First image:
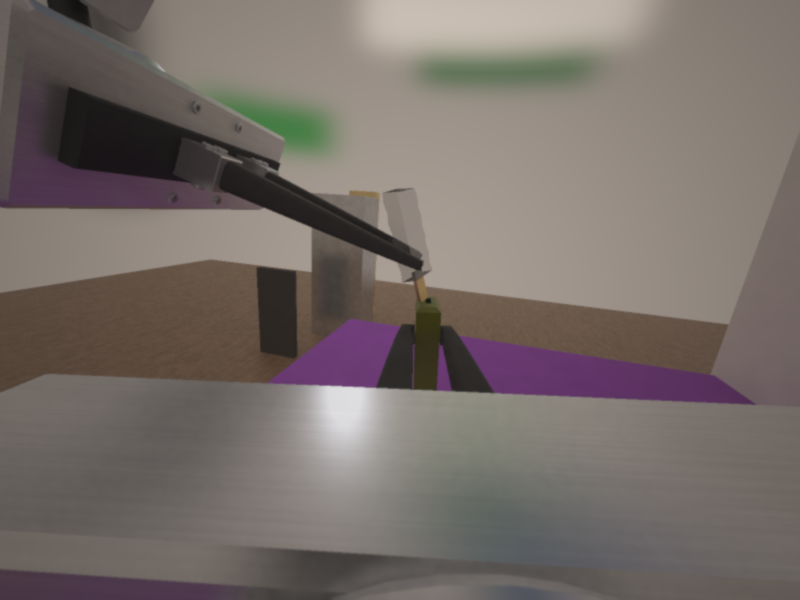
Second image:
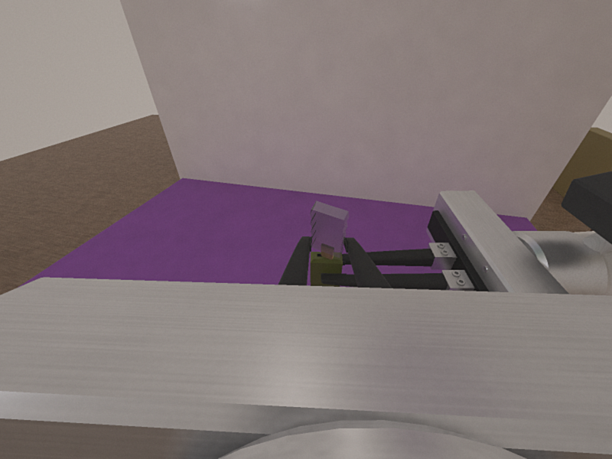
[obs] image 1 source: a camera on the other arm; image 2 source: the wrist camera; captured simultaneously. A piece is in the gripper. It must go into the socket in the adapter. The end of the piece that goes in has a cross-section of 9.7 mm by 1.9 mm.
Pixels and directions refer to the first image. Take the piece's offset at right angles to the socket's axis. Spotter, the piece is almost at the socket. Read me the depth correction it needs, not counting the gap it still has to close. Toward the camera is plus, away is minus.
-2.3 mm

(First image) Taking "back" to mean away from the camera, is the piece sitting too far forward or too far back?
too far forward

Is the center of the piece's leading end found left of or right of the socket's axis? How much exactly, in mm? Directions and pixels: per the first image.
2.6 mm left

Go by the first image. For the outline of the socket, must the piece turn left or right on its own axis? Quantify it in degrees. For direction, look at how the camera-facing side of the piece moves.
23° right

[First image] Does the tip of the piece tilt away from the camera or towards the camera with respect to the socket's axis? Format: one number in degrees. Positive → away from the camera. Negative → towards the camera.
0

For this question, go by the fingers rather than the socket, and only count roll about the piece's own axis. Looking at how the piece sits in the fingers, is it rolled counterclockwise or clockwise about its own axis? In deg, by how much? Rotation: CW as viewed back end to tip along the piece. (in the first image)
23° clockwise

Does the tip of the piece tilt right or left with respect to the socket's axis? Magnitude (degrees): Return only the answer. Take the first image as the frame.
14° right

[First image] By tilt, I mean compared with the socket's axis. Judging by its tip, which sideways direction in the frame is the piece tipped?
Right

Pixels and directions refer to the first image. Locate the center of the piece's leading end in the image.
x=423, y=300

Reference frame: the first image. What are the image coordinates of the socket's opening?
x=428, y=300

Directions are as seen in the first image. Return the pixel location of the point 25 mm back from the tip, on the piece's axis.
x=413, y=253

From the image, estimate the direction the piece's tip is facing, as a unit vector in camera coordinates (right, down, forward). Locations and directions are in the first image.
[0.23, 0.95, 0.23]

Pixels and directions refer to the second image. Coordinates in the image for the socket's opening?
x=324, y=255

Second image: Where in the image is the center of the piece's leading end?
x=326, y=257

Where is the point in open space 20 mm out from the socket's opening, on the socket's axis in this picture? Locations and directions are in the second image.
x=324, y=236

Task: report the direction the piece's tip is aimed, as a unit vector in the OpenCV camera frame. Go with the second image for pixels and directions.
[0.04, 0.59, 0.81]

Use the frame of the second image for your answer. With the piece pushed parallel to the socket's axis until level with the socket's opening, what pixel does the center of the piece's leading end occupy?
x=326, y=257

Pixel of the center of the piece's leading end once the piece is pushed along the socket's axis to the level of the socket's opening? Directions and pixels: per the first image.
x=423, y=301

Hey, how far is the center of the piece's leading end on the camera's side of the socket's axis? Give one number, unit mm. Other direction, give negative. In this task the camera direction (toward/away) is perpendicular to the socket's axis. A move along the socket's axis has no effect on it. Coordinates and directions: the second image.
2.6

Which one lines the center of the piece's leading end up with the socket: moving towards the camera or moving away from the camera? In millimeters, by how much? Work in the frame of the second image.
2.6 mm away
